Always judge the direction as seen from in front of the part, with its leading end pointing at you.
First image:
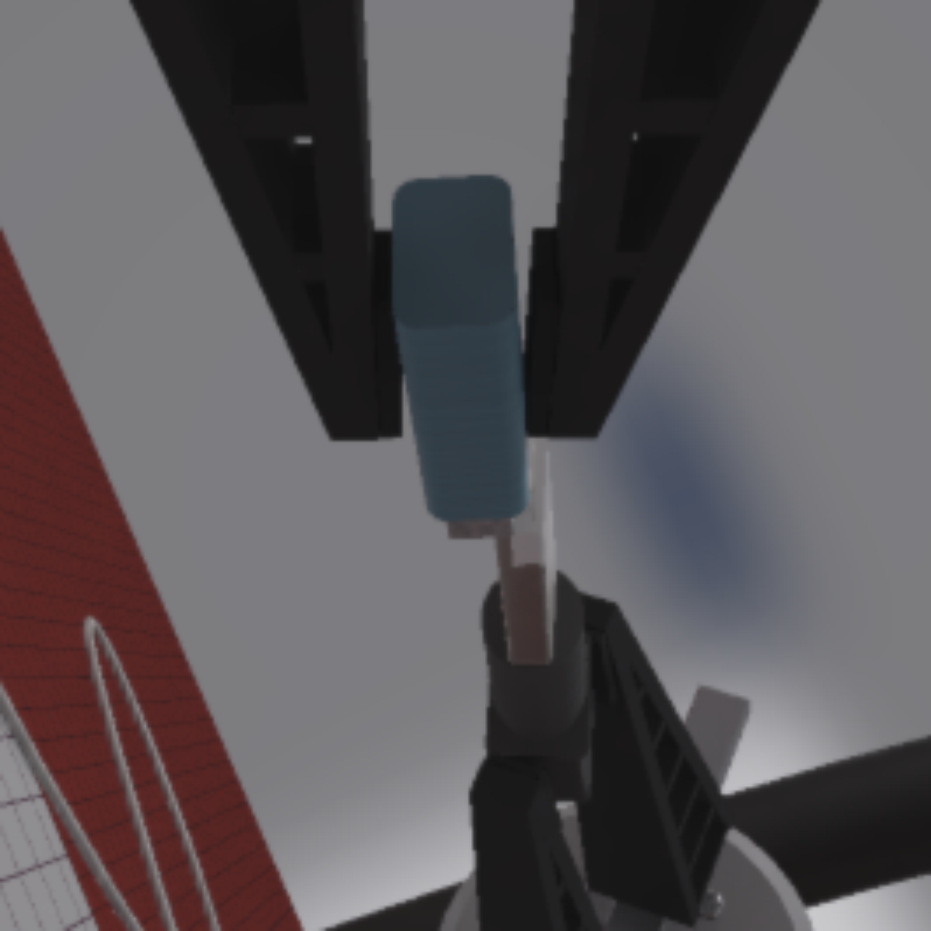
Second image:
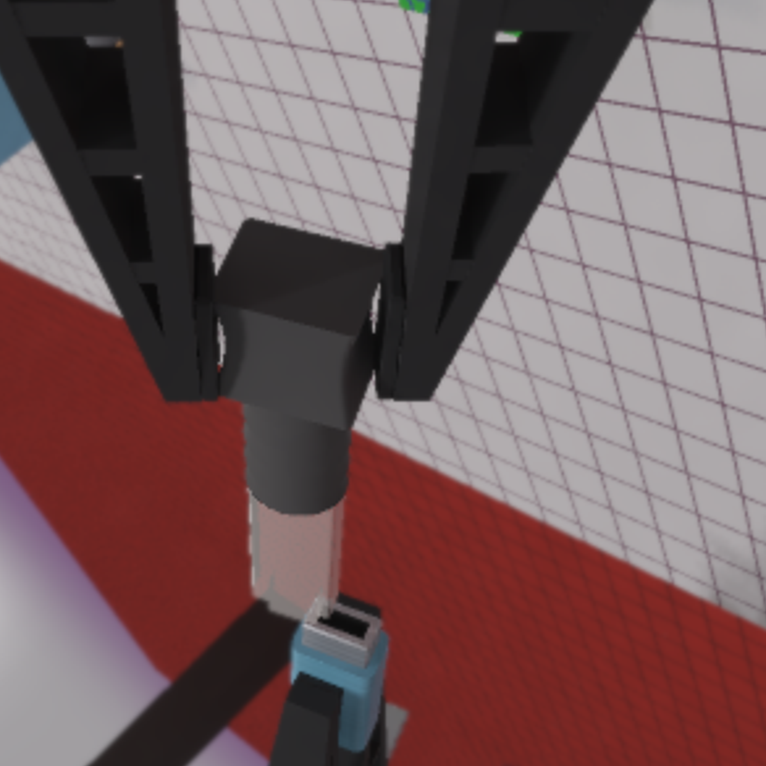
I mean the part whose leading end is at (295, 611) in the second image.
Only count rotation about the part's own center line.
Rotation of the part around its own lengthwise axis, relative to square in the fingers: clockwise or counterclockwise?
Counterclockwise
